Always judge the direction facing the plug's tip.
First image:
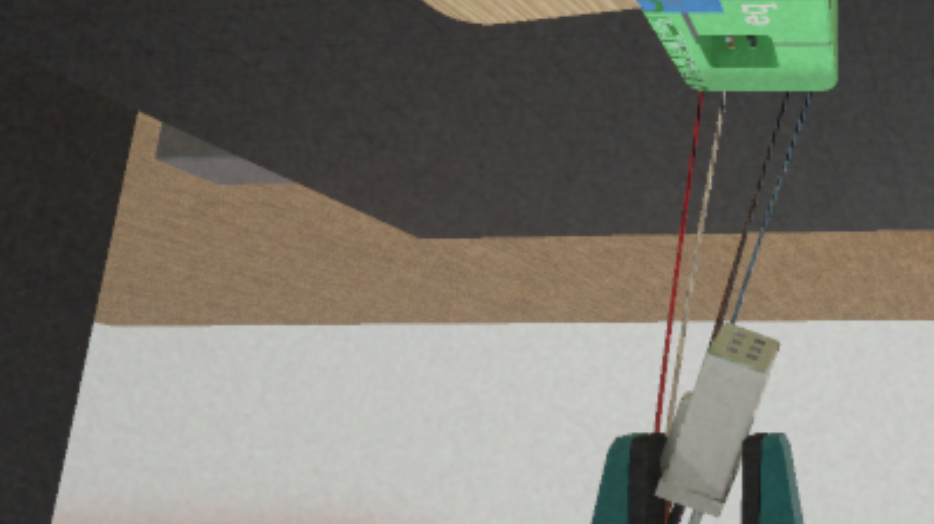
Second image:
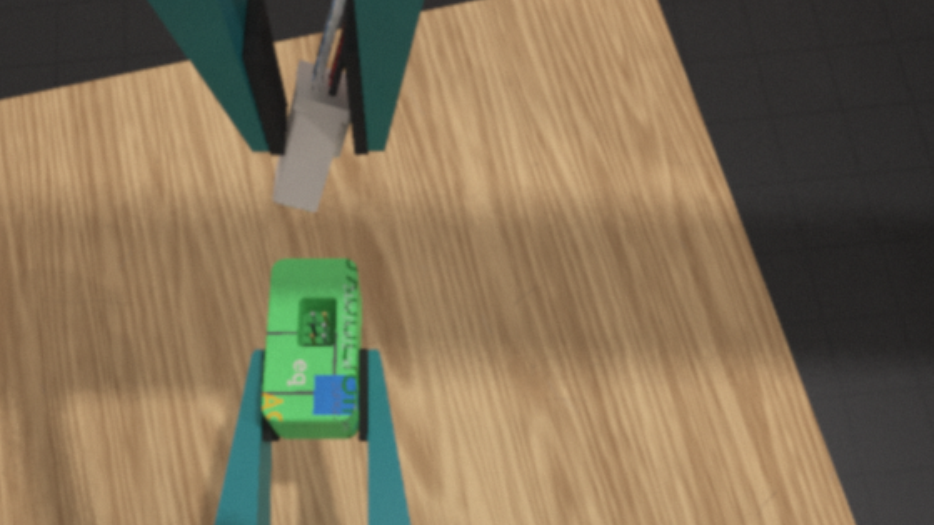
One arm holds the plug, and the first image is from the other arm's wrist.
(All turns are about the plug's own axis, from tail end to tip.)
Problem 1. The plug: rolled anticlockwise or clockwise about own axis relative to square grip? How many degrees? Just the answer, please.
Clockwise, 4°
